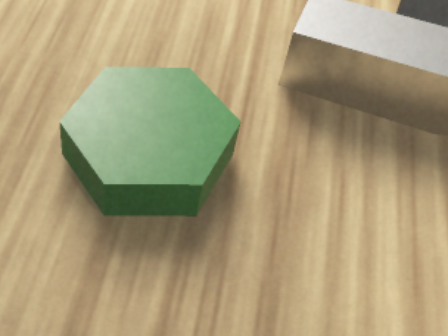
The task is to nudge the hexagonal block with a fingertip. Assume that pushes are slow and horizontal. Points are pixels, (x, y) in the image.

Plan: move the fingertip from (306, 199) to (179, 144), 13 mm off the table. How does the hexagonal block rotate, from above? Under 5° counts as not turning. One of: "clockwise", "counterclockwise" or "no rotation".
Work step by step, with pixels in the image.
In the image, it goes mostly left.
The center of mass is at (148, 138). Projected to the push's height, it's at (149, 131).
The push's line passes through the center of mass.
Pushing left, through the center of mass, slides it with almost no turn.
Answer: no rotation
